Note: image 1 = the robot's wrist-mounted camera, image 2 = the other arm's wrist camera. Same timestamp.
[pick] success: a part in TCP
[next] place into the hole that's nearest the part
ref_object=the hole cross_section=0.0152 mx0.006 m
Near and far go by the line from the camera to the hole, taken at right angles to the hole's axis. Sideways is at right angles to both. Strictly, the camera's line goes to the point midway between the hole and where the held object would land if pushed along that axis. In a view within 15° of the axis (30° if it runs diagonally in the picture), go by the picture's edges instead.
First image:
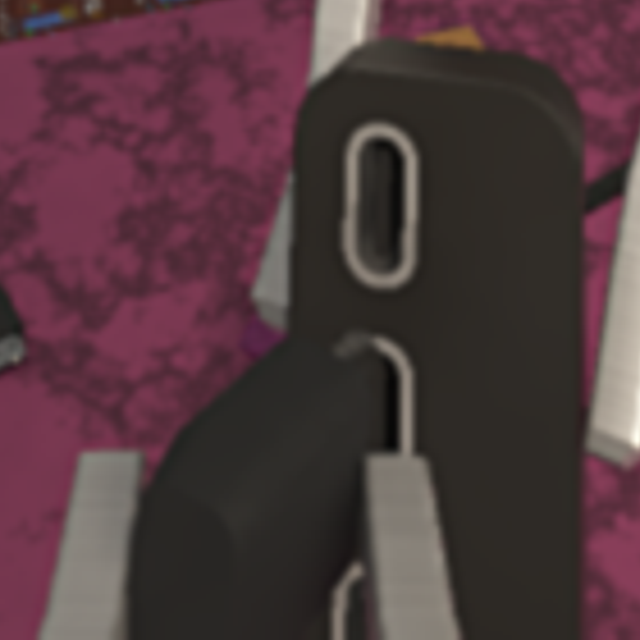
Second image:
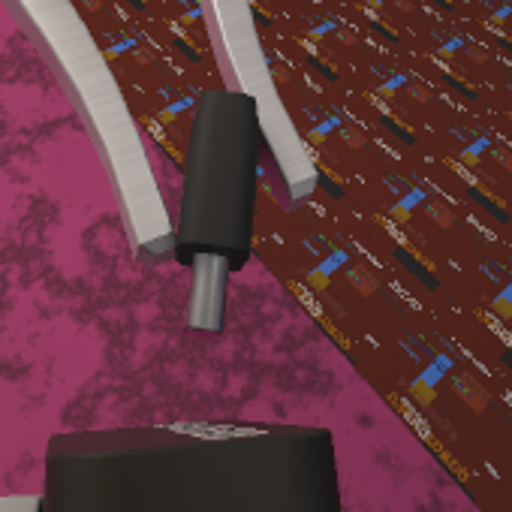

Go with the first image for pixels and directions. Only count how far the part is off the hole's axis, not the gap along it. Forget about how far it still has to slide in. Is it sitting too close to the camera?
Yes
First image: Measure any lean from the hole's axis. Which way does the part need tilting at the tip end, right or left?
Left
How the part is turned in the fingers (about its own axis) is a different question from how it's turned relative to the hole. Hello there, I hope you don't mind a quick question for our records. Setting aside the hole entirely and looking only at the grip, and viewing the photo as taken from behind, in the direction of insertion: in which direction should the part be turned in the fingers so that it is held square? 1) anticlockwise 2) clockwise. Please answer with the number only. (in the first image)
1
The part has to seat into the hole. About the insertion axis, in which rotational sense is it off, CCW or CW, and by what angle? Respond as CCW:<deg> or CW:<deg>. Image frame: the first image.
CW:6.3
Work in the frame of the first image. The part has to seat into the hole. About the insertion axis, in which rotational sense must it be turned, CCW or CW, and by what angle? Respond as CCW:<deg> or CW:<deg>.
CCW:6.3
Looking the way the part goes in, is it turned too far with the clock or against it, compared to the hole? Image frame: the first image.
With it
